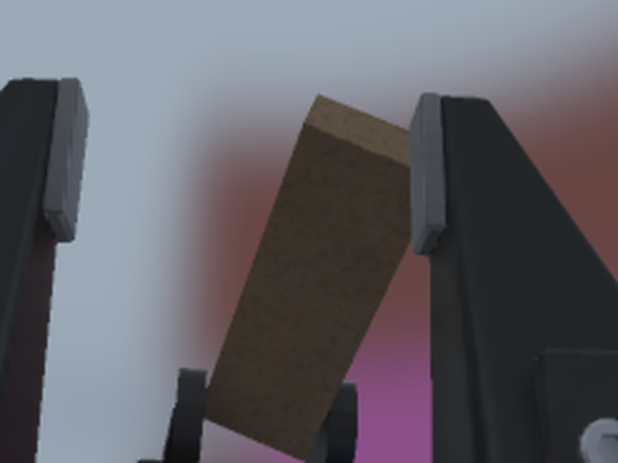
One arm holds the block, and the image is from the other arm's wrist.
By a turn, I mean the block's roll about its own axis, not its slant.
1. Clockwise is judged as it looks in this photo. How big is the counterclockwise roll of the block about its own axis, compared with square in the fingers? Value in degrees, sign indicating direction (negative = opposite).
-17

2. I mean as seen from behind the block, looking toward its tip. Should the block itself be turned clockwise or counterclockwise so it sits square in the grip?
clockwise
